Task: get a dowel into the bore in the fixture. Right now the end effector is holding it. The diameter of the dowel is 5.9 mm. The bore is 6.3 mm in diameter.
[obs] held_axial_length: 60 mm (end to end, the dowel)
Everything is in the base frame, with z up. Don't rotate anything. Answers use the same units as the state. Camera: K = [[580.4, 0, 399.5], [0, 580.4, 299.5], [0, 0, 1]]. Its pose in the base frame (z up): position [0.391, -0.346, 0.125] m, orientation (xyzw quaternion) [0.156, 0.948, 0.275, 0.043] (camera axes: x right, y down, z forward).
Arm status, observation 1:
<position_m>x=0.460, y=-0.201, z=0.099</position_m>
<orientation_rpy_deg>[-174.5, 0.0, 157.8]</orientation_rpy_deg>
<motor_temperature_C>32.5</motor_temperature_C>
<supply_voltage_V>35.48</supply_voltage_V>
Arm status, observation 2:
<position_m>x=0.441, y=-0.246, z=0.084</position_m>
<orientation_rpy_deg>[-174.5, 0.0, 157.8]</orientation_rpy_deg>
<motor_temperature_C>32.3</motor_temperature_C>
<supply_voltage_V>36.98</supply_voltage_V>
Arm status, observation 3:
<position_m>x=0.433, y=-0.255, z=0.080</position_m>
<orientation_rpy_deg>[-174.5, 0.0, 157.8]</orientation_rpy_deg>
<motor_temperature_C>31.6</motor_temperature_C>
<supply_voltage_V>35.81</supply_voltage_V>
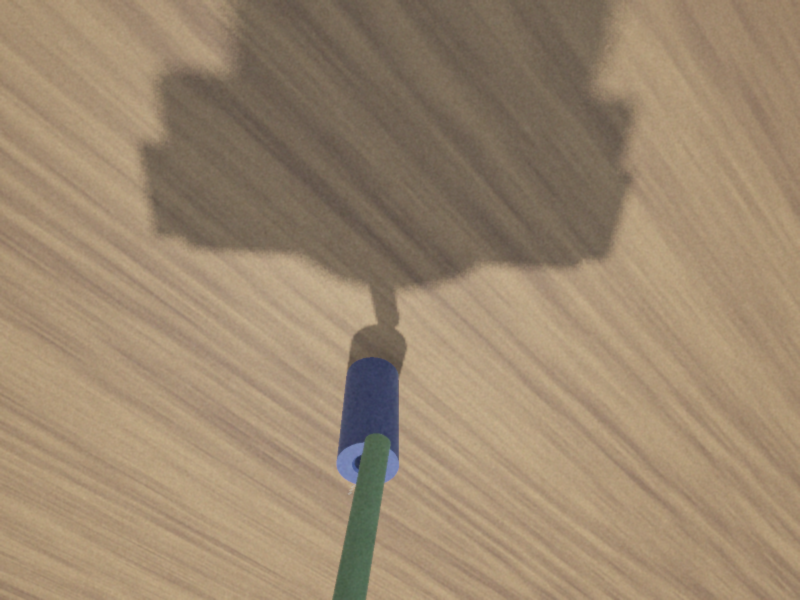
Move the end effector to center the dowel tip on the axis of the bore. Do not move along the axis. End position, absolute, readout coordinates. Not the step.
x=0.438, y=-0.248, z=0.080
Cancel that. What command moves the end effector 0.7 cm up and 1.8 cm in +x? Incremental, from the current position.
x=0.018, y=0.000, z=0.007
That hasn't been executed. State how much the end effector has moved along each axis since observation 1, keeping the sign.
x=-0.027, y=-0.054, z=-0.019
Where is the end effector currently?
x=0.433, y=-0.255, z=0.080
